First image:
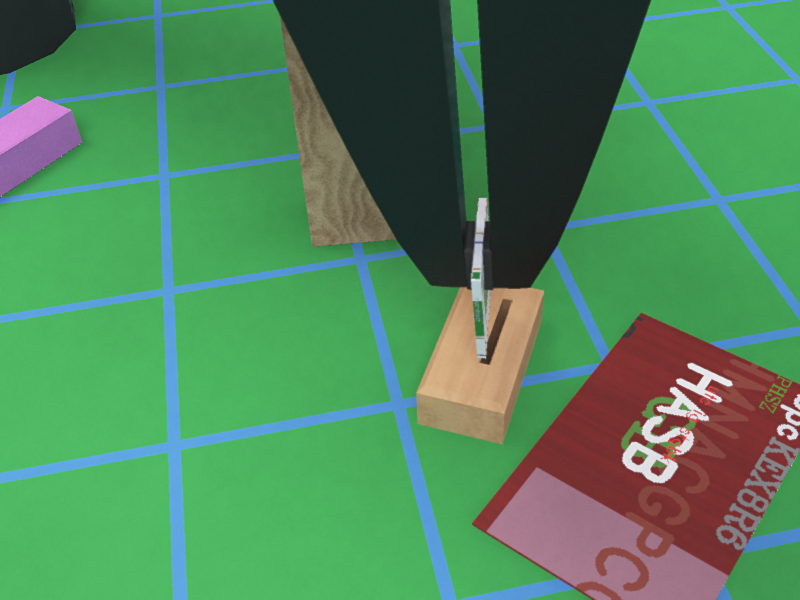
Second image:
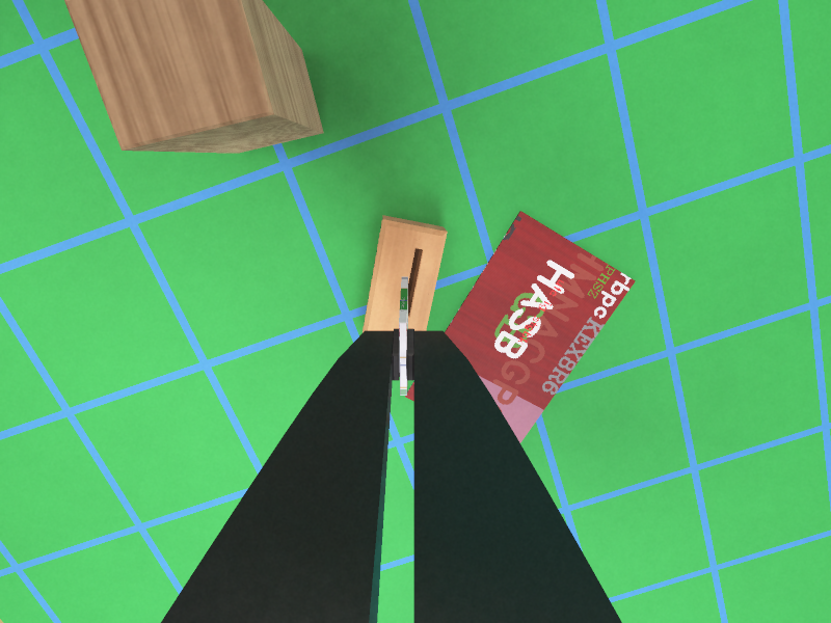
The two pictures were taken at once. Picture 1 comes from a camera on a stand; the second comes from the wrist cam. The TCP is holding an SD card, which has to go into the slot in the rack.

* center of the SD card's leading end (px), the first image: (484, 318)
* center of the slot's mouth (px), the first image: (496, 329)
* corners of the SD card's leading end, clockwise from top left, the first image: (483, 280), (491, 280), (486, 358), (477, 358)
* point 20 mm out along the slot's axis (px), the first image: (499, 274)
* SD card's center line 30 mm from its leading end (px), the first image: (479, 242)
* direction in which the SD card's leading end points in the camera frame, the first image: [0.11, 0.58, 0.80]
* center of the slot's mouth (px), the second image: (412, 283)
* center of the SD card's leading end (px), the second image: (405, 309)
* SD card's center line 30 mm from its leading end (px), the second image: (403, 356)
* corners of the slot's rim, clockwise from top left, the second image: (415, 248), (422, 249), (409, 316), (402, 315)
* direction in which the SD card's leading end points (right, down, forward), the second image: [0.00, -0.46, 0.89]
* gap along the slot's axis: 10.7 mm
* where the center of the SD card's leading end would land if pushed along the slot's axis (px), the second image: (404, 300)
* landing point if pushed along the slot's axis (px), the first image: (483, 346)
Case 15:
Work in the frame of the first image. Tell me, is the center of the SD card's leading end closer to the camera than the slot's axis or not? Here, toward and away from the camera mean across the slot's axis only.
yes
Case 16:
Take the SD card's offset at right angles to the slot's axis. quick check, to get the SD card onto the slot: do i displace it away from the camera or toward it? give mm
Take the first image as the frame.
away from the camera, 6.3 mm
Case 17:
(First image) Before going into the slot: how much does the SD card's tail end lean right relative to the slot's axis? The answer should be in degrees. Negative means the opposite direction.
-3
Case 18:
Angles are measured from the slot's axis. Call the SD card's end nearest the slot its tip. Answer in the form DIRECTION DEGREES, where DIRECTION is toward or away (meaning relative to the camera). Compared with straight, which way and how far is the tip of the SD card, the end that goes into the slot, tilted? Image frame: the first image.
away 10
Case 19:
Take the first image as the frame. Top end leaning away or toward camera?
toward
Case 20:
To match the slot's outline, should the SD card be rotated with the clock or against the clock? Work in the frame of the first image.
with
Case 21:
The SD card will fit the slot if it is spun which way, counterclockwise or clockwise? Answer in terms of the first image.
clockwise
